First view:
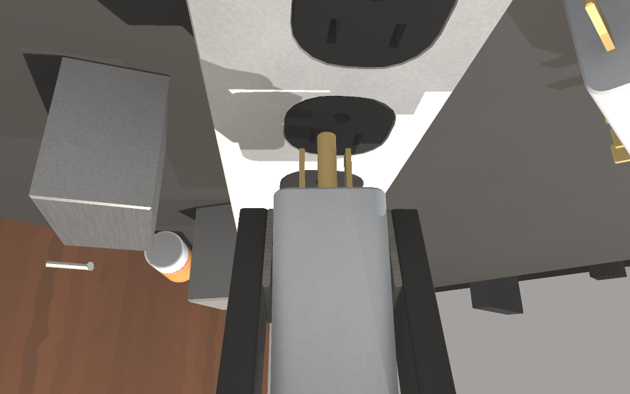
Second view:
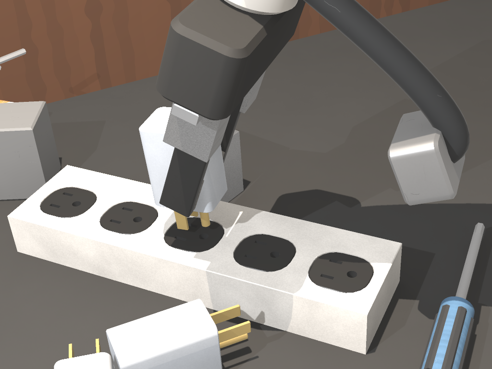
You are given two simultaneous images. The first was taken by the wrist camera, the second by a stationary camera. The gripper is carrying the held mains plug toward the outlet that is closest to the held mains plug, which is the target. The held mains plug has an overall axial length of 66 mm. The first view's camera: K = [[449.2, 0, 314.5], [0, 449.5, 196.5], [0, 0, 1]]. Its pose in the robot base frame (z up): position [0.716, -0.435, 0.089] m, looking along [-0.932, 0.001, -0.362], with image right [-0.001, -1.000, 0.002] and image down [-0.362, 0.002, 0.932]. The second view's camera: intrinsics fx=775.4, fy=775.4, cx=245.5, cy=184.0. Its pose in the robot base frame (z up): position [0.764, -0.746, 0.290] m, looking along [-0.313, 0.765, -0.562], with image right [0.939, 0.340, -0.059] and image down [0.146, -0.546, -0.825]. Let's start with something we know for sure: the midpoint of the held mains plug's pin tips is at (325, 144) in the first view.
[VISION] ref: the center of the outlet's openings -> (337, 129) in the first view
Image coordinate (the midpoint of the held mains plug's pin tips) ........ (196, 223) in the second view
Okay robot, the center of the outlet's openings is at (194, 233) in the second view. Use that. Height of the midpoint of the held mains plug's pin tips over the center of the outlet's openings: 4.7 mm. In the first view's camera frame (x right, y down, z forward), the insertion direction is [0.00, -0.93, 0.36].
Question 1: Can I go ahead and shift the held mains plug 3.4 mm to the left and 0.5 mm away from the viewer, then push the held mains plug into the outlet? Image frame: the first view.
No. That move goes the wrong way. Tilt the held mains plug's rear end 3° toward the viewer, pivoting on its tip. Turn it 4° clockwise, as seen from its rear end. Shift the held mains plug 3.4 mm to the right and 0.5 mm away from the viewer. Then guide it straight in.
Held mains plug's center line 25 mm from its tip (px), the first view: (327, 234)
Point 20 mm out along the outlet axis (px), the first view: (339, 197)
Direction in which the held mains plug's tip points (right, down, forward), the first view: [-0.01, -0.95, 0.31]
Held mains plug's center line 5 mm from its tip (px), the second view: (195, 216)
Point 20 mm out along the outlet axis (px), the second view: (190, 204)
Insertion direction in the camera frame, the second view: [0.06, 0.82, 0.56]
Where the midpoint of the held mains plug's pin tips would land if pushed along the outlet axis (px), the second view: (197, 230)
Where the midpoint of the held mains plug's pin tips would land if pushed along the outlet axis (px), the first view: (325, 128)
